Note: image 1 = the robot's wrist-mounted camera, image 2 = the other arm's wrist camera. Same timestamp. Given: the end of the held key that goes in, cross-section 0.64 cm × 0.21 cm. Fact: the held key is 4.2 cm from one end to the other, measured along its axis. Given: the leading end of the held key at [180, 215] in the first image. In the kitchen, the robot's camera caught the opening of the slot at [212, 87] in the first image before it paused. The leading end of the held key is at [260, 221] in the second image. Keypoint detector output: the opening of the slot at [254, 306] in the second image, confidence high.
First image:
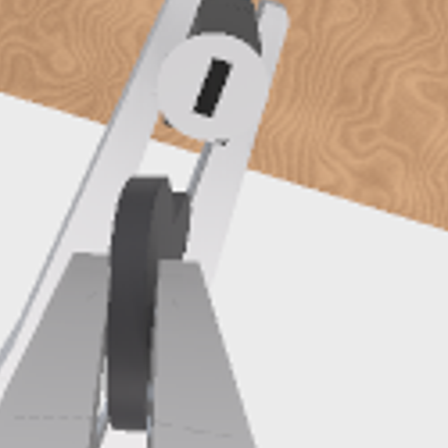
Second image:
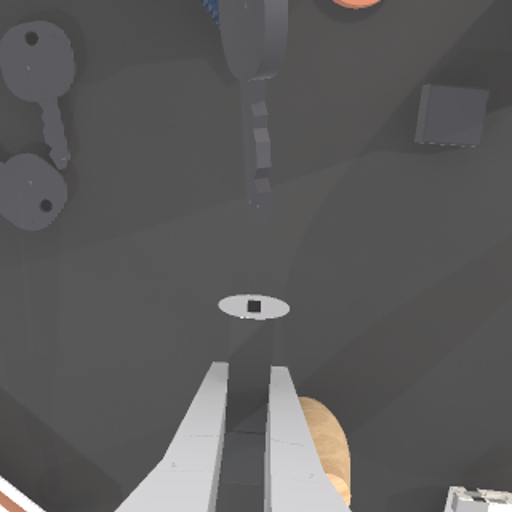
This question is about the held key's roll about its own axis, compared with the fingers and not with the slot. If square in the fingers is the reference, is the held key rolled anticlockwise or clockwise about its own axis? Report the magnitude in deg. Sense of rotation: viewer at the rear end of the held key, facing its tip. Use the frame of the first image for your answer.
anticlockwise, 3.6°
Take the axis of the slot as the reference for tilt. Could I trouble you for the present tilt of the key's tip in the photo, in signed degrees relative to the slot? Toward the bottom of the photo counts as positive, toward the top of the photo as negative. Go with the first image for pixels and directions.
+2.4°
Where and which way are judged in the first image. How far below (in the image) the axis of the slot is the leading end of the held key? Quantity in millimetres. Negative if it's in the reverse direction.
9.7
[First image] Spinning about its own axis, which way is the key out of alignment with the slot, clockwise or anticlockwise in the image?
It's out anticlockwise.
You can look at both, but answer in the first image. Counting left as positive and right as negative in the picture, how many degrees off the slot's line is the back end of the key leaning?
6.2°
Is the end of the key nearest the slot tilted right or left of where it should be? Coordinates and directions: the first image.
right
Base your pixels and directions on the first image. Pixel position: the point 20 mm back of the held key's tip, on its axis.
[157, 267]
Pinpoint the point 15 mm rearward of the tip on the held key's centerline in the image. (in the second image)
[255, 118]
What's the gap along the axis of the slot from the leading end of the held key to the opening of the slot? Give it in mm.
17.2 mm
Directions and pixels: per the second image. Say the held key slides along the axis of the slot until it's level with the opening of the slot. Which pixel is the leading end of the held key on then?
[252, 327]
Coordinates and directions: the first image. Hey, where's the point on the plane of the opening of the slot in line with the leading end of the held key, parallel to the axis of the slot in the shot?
[180, 170]
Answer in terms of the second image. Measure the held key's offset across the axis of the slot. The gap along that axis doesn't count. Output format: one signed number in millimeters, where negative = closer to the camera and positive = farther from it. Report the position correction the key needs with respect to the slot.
10.2
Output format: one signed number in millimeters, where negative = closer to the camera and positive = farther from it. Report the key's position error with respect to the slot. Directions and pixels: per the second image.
-10.2
